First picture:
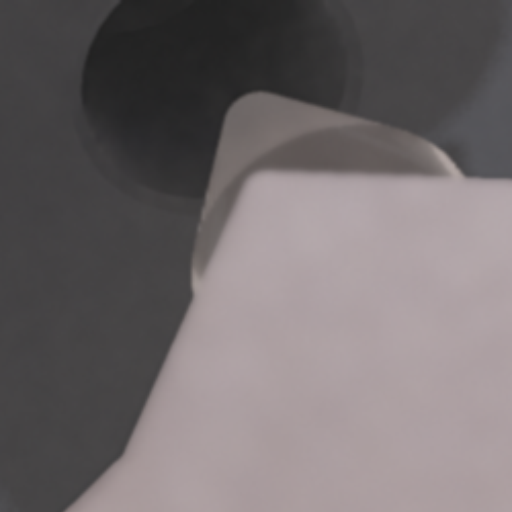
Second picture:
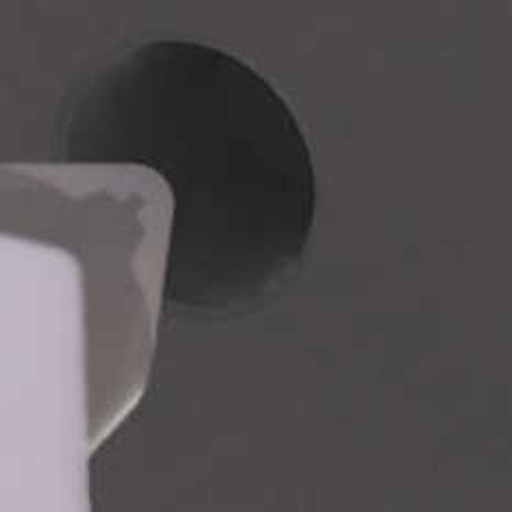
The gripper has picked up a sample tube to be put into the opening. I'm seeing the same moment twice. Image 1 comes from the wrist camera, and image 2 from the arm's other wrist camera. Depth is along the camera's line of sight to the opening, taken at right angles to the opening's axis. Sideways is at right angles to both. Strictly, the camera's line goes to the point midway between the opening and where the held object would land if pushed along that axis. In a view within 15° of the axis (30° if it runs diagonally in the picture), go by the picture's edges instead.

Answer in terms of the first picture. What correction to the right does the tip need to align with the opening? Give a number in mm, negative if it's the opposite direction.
-0.9
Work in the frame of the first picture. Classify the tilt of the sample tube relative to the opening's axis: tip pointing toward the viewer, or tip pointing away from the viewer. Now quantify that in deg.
Away, 3°
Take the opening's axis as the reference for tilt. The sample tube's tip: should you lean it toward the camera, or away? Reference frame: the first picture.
toward
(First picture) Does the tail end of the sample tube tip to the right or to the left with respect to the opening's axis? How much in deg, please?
Left, 1°
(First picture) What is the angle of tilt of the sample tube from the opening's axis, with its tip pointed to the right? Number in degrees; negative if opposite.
+1
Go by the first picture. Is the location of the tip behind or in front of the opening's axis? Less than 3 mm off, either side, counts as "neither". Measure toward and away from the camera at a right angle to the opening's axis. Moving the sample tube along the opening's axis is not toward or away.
neither
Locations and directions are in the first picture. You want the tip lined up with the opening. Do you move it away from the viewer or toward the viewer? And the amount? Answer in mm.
Toward, 0.5 mm
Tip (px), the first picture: [257, 122]
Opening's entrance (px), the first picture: [224, 91]
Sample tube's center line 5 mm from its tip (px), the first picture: [277, 154]
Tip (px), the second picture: [142, 197]
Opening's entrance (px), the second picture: [180, 184]
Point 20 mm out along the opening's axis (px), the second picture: [55, 278]
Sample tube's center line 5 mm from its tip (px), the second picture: [112, 223]
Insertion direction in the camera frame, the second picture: [0.53, -0.50, 0.69]
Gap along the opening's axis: 5.1 mm
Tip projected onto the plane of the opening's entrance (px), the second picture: [171, 175]
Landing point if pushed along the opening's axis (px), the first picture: [236, 90]
